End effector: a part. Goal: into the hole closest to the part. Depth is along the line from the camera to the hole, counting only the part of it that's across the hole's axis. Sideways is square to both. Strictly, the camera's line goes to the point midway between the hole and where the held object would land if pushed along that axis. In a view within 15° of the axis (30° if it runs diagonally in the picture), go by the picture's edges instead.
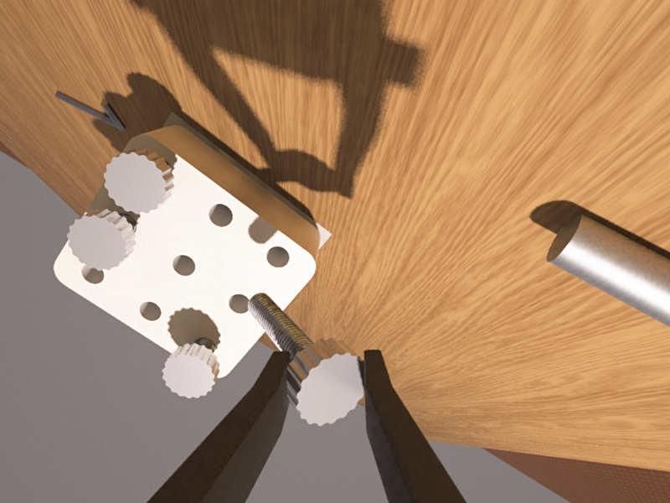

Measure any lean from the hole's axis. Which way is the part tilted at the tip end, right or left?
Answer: Left
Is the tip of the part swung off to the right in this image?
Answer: No.
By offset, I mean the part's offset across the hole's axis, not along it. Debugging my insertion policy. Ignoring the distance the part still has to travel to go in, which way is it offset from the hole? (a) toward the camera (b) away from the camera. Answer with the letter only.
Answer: b
